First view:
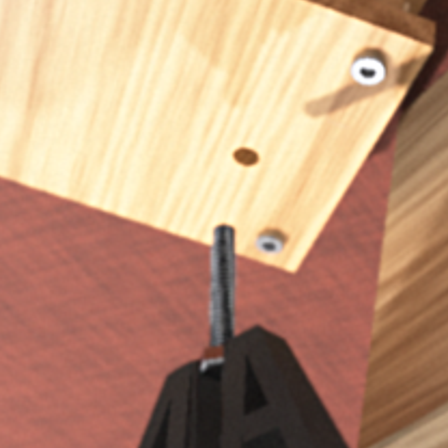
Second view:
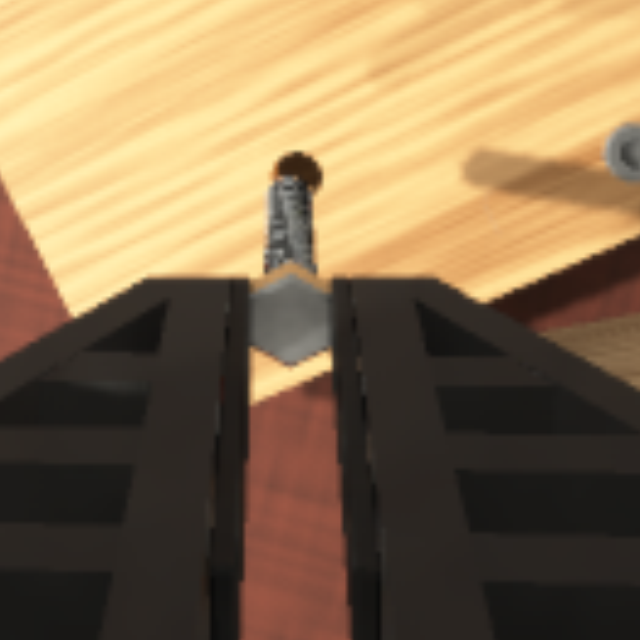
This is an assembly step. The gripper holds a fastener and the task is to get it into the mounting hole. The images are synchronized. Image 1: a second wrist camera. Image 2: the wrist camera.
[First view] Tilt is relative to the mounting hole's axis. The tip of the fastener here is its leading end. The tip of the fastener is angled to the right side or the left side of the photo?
It is angled to the left side.
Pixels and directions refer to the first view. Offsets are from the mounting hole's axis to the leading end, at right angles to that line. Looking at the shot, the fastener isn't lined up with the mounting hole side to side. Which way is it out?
Left
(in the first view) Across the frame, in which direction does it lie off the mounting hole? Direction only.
left
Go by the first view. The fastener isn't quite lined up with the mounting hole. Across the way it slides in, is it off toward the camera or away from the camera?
toward
